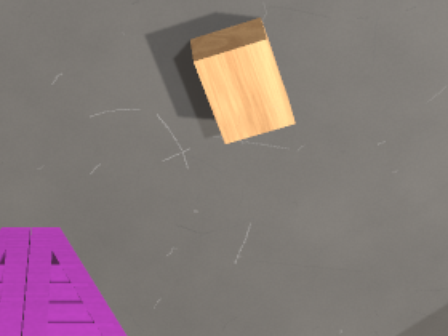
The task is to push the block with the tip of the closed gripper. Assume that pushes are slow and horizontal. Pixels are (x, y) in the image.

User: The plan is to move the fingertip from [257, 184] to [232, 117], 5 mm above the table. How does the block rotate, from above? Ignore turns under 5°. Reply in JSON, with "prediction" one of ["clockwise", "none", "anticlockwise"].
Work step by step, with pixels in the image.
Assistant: In the image, it goes mostly up.
The center of mass is at [242, 81].
The push's line passes left of the center of mass.
Pushing up, left of the center of mass, turns it clockwise.
Answer: {"prediction": "clockwise"}
